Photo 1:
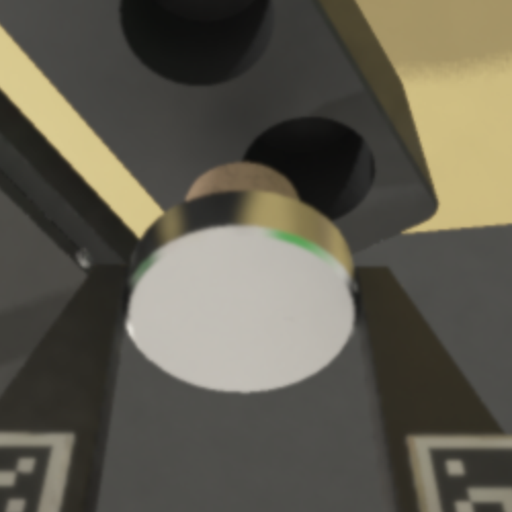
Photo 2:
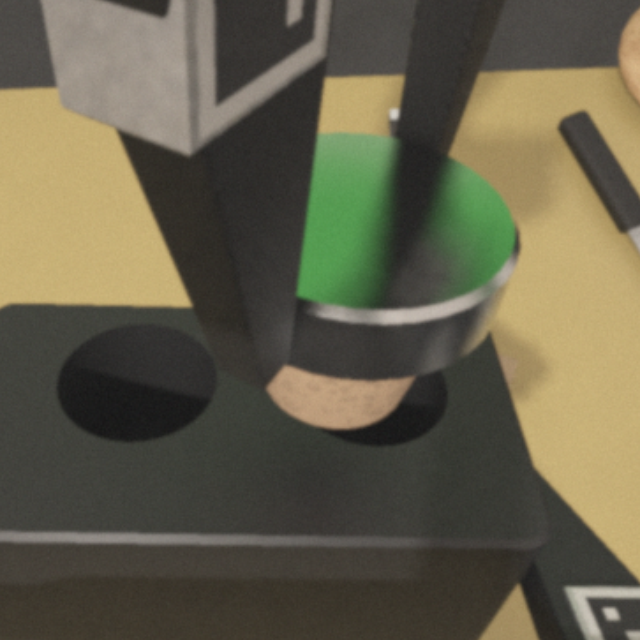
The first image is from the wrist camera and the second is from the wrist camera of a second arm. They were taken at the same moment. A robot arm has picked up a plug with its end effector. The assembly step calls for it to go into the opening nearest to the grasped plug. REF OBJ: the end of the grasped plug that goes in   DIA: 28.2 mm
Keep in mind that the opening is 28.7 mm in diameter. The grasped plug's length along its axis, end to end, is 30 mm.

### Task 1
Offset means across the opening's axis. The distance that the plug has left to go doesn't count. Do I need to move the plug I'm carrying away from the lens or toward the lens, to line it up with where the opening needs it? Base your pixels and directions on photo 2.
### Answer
I need to move it away from the lens.

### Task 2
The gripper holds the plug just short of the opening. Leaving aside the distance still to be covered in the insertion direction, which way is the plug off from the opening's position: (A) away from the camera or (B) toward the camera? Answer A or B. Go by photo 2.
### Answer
B

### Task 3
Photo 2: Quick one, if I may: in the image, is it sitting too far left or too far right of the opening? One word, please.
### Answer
left
